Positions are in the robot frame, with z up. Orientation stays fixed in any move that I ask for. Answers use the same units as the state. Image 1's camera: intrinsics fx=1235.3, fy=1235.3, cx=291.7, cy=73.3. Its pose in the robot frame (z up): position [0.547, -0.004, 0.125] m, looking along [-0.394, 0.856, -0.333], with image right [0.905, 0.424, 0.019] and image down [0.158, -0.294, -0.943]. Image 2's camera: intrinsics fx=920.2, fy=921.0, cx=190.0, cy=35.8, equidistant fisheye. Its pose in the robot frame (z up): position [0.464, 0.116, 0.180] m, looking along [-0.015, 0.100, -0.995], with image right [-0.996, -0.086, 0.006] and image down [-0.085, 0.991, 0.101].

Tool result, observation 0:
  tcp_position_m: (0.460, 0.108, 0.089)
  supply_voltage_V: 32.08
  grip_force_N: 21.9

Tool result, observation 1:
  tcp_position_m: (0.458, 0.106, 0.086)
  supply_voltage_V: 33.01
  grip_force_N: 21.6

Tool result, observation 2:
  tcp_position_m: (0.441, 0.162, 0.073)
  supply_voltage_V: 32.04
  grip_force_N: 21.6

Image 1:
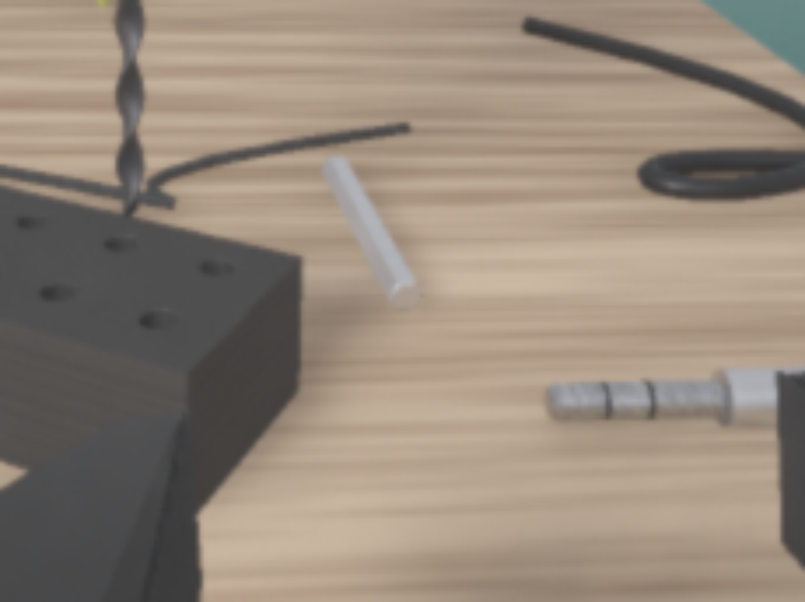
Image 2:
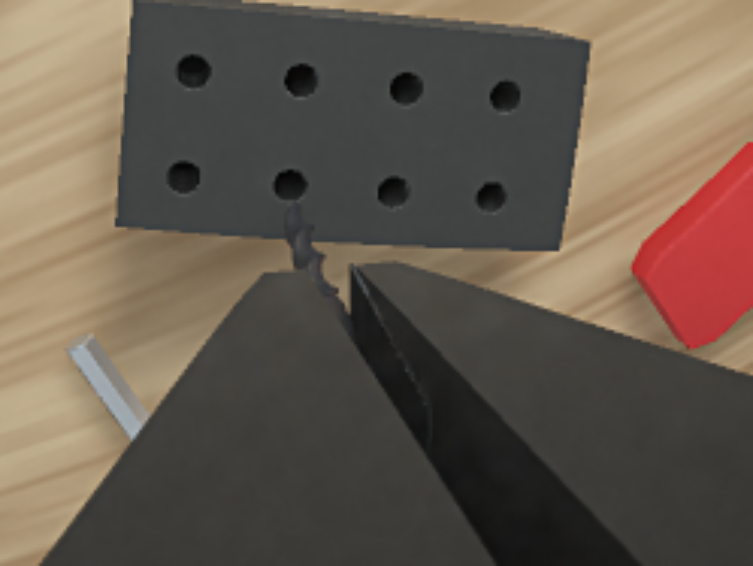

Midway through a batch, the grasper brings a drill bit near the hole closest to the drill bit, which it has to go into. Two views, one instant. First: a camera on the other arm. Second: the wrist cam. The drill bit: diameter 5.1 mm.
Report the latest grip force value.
21.6 N
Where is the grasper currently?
(0.441, 0.162, 0.073)
